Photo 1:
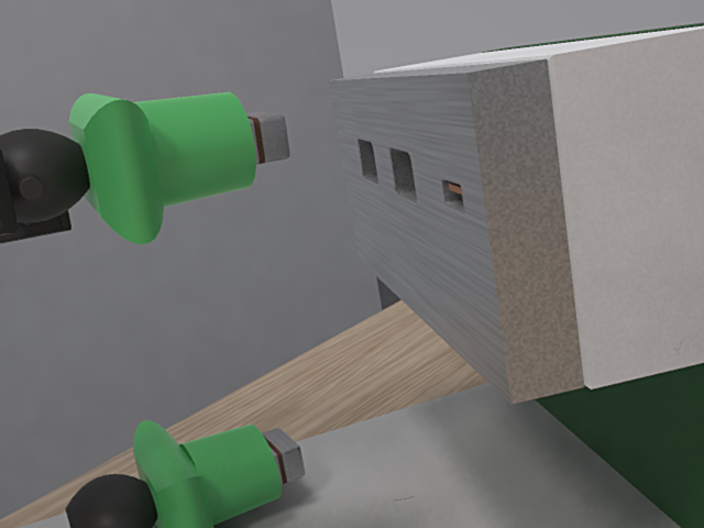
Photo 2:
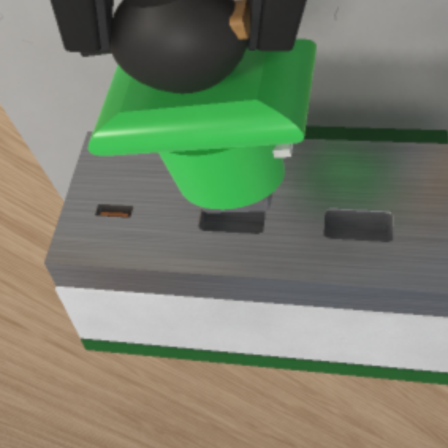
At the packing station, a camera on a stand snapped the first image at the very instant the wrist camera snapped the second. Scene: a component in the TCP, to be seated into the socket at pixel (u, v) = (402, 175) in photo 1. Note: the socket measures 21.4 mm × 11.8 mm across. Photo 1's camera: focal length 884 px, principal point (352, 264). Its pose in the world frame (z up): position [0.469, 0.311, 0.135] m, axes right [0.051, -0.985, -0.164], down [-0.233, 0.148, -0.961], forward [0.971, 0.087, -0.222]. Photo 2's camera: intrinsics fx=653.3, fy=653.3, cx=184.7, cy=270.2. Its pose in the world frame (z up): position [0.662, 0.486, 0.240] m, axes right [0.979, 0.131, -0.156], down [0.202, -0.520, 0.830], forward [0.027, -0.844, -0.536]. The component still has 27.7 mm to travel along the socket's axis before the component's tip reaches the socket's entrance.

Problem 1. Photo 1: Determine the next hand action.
Swing the component's rear end 11 degrees farther from the camera, pivoting on its tip. Turn it 3 degrees counterclockwise, as seen from its rear end. Move the component 15.0 mm down in the image and 3.5 mm closer to the camera. Then guide it straight in.
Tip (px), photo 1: (275, 133)
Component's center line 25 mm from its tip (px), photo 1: (170, 151)
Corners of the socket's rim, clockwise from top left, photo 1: (388, 147), (409, 153), (417, 204), (395, 194)
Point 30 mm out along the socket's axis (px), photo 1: (279, 198)
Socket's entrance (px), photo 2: (232, 217)
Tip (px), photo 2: (238, 198)
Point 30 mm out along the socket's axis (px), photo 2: (227, 154)
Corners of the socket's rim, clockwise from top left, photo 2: (203, 202), (266, 205), (263, 233), (197, 229)
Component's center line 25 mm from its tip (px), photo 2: (215, 136)
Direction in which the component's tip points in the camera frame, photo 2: [0.30, 0.54, 0.79]
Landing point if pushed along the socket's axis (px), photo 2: (242, 254)
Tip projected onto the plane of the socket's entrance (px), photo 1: (388, 113)
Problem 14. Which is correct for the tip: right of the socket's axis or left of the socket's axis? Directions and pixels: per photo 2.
Right
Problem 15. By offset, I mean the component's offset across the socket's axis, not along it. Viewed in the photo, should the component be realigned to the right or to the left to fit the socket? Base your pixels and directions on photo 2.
Left
